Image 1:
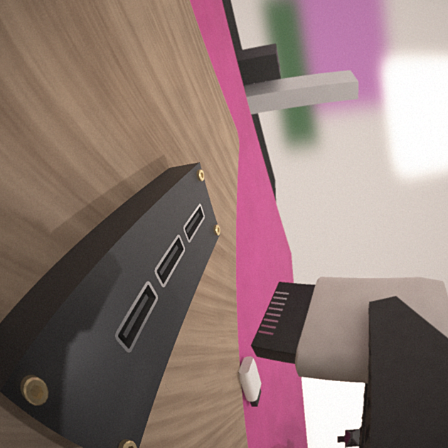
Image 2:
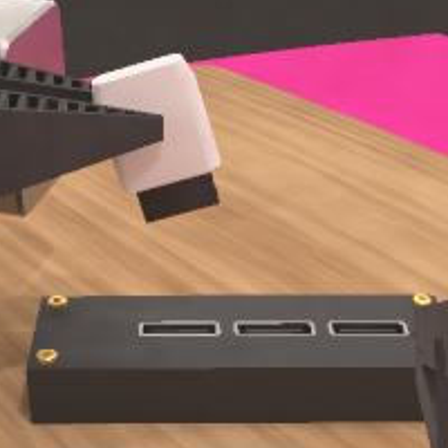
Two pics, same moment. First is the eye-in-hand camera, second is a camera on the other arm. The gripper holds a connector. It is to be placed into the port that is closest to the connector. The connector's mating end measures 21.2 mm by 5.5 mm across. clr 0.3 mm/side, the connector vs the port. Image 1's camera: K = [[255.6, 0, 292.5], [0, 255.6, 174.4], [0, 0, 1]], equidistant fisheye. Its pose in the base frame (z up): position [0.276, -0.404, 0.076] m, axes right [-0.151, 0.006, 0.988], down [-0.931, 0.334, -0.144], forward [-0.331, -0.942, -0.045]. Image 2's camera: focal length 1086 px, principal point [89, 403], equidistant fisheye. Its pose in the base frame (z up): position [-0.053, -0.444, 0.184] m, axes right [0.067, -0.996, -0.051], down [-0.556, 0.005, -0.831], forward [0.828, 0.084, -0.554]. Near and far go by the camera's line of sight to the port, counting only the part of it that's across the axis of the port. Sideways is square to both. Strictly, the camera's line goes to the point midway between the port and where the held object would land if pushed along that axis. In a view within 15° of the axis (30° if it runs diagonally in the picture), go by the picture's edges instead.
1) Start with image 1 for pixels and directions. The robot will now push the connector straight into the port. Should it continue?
No. Tilt the connector's rear end 13 degrees toward the top of the picture and 9 degrees away from the viewer, pivoting on its tip. Shift the connector 0.5 mm toward the bottom of the picture and 1.4 mm toward the viewer. Then push it straight in.

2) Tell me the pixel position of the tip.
[268, 317]

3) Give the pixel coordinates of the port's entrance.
[138, 315]

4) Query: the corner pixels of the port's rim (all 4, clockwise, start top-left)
[148, 283], [156, 297], [128, 349], [117, 336]

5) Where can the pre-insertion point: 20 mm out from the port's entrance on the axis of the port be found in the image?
[197, 319]

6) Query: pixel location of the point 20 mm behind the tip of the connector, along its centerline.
[349, 325]

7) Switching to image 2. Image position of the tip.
[182, 209]

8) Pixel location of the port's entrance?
[179, 328]

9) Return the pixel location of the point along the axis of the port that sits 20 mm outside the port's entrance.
[178, 268]

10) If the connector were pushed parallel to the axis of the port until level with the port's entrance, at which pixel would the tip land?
[183, 330]

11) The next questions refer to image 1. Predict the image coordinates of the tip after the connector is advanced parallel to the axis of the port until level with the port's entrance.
[141, 313]
